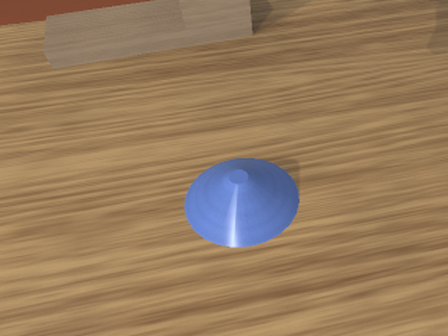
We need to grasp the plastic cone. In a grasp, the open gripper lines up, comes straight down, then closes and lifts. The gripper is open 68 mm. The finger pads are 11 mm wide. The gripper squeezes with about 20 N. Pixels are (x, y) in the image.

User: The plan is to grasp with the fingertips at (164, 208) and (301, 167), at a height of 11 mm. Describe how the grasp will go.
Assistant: It slips out of the fingers as they lift.
